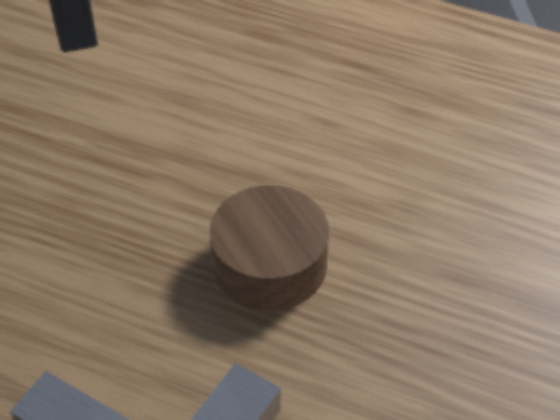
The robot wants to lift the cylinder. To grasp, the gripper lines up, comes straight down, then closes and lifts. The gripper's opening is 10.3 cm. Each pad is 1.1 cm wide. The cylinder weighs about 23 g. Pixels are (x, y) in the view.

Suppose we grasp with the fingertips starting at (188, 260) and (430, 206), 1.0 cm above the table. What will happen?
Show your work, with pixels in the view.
Way in: clear.
The fingers overlap it by 1.2 cm from their tips.
Width at the pads: 4.6 cm
Once gripped, the pads press on it head-on.
Weight: about 23 g
Center of mass: (269, 247), 0.3 cm horizontally from the middle of where it's gripped
The pads can hold that.
Answer: It's held firmly, and lifts cleanly.
